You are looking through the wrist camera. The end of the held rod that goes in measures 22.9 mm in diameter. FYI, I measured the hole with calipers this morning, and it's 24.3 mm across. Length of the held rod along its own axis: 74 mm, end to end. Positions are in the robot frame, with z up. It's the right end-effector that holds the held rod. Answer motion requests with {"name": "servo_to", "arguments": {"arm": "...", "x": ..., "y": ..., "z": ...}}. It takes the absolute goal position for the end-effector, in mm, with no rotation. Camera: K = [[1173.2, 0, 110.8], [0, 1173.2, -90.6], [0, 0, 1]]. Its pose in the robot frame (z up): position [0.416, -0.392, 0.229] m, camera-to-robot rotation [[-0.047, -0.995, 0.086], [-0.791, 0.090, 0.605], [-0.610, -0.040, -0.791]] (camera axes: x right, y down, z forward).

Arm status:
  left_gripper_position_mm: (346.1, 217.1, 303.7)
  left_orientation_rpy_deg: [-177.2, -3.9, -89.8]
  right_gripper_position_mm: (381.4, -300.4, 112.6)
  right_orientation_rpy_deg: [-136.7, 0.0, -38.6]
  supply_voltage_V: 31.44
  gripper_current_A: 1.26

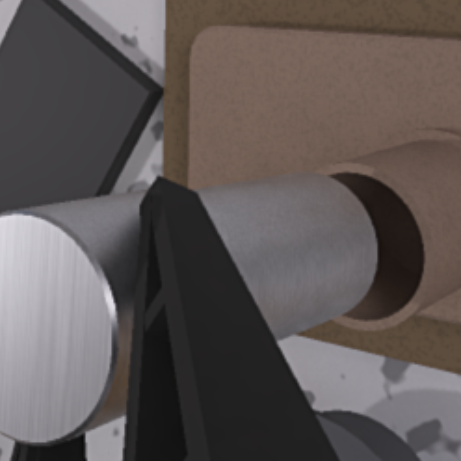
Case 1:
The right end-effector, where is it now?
(381.4, -300.4, 112.6)
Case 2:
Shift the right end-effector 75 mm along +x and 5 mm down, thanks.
{"name": "servo_to", "arguments": {"arm": "right", "x": 456.4, "y": -300.4, "z": 107.6}}
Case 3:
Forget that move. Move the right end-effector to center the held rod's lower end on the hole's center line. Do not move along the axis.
{"name": "servo_to", "arguments": {"arm": "right", "x": 379.3, "y": -302.3, "z": 112.6}}
